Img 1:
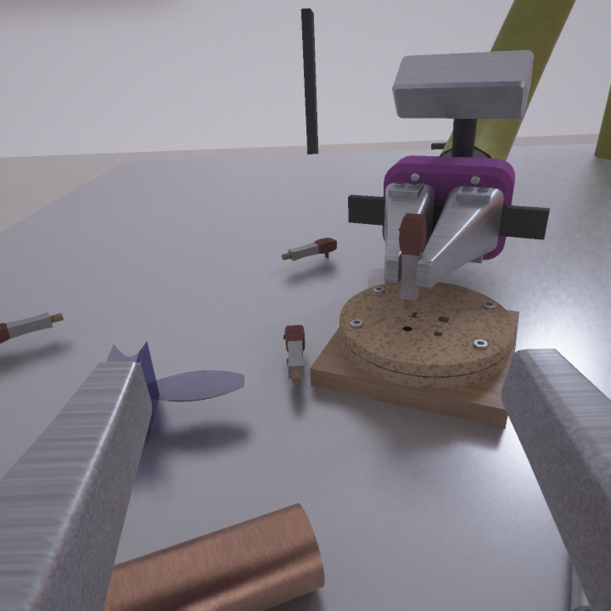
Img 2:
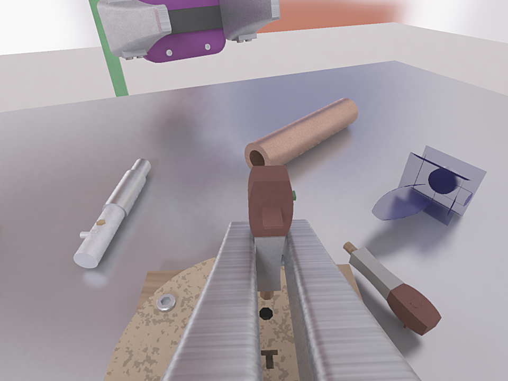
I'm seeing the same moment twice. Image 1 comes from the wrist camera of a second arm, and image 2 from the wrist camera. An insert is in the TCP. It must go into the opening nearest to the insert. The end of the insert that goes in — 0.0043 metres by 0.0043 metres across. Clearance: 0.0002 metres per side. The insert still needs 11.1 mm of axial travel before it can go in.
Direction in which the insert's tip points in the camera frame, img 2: [0.01, 0.80, 0.60]
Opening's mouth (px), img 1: (407, 328)
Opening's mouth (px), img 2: (266, 313)
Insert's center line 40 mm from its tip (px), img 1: (413, 229)
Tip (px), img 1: (408, 308)
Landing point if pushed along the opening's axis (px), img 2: (266, 313)
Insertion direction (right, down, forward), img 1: [0.05, 0.88, 0.47]
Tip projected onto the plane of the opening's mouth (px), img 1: (407, 328)
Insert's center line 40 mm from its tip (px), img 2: (269, 195)
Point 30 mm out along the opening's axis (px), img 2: (267, 254)
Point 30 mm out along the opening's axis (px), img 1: (410, 273)
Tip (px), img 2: (266, 294)

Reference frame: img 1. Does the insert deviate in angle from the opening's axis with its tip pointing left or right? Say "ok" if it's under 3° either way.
ok
